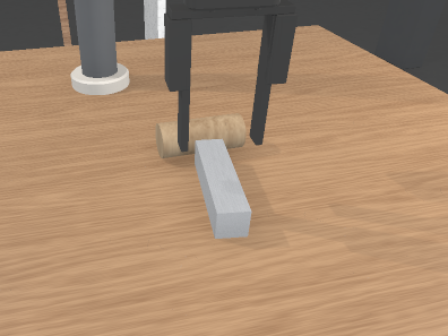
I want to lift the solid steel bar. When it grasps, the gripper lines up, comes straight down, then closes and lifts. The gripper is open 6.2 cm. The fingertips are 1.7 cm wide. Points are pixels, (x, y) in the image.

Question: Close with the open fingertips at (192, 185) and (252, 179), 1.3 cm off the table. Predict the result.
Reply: It's held firmly, and lifts cleanly.
